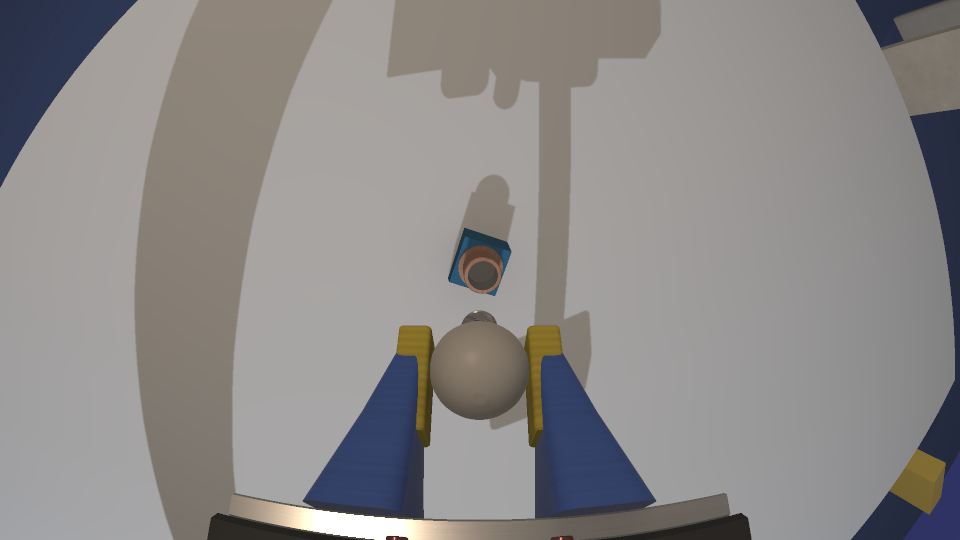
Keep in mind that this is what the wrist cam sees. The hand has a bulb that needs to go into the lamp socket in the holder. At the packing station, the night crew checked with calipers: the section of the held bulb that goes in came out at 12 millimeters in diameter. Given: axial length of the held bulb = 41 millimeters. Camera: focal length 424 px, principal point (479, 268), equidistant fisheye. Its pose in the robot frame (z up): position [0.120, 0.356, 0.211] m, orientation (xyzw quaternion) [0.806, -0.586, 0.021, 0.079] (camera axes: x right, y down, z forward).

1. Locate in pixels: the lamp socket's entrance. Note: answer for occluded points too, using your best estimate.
(482, 275)
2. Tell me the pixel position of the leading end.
(479, 326)
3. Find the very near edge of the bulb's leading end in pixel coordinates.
(475, 310)
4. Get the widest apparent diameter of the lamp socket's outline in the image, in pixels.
30 px
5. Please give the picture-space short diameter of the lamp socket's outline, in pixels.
29 px
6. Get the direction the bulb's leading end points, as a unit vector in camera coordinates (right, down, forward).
[0.00, -0.31, 0.95]
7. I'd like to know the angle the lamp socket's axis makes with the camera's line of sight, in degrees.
16.8 degrees
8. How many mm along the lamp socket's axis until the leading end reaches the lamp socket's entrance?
48.2 mm
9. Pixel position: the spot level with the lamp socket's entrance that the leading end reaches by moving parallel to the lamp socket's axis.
(471, 282)
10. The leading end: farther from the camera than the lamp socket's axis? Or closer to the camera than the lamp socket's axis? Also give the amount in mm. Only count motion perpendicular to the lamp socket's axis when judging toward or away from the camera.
Farther, 1.9 mm
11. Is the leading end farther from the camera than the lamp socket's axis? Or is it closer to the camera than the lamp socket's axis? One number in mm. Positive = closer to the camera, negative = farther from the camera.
-1.9
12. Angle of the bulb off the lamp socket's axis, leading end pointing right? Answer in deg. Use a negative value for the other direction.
+4.6
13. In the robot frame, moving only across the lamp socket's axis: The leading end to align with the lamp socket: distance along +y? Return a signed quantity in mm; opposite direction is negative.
-3.7
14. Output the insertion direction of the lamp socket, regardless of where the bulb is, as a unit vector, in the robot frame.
[0.17, 0.00, -0.99]
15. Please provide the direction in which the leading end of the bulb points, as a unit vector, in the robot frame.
[0.24, -0.05, -0.97]
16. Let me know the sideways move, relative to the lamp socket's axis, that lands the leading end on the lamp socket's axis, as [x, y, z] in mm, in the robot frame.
[4.5, -3.7, 0.8]
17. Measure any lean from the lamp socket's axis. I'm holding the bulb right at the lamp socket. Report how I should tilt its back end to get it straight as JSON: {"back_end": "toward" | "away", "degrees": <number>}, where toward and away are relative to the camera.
{"back_end": "toward", "degrees": 1.9}
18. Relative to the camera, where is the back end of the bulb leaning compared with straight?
Away from the camera
